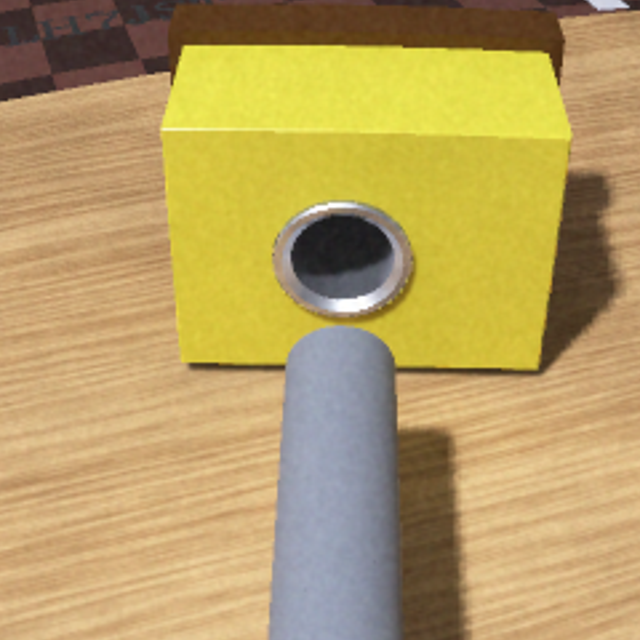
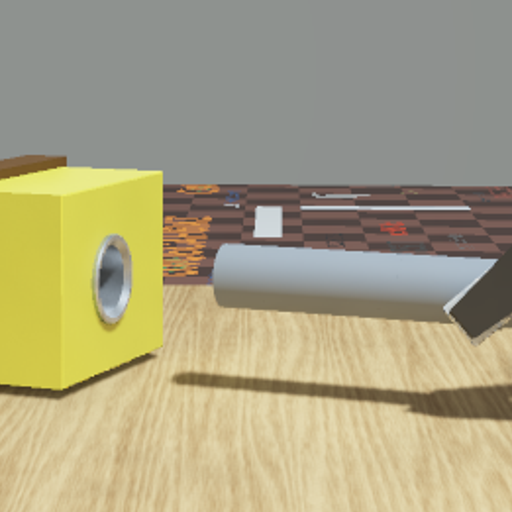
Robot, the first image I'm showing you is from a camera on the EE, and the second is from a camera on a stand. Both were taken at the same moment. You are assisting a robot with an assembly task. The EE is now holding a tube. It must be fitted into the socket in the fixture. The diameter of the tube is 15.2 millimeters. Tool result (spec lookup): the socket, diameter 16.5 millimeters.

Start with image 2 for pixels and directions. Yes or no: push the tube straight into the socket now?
No. Move the tube 3 mm toward the bottom of the picture. Then guide it straight in.
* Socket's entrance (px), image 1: (342, 263)
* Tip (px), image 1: (340, 368)
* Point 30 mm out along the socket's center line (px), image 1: (340, 390)
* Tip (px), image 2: (224, 275)
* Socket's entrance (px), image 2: (115, 279)
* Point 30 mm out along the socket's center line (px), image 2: (230, 286)
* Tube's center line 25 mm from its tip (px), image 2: (324, 282)
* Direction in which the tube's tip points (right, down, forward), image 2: [-0.89, -0.02, 0.45]
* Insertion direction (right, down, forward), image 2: [-0.89, -0.02, 0.45]
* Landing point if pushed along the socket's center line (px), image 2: (115, 268)
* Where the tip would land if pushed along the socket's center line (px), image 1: (343, 250)
